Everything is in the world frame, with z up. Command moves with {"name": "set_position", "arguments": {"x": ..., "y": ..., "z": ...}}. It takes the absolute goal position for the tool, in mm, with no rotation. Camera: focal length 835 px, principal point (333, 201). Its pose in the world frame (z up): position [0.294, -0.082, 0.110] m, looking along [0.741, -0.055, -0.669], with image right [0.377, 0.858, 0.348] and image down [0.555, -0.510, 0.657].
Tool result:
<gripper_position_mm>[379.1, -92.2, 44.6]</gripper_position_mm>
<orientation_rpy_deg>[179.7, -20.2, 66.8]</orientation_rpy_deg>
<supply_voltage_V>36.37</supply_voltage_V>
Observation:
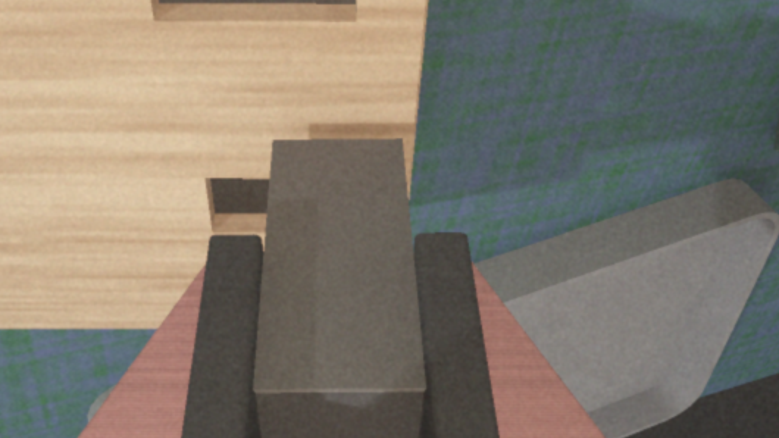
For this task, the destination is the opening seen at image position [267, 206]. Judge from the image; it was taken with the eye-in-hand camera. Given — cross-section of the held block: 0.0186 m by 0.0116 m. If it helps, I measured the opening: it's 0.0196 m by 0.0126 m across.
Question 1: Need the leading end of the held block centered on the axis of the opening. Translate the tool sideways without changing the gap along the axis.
{"name": "set_position", "arguments": {"x": 387.6, "y": -107.7, "z": 40.7}}
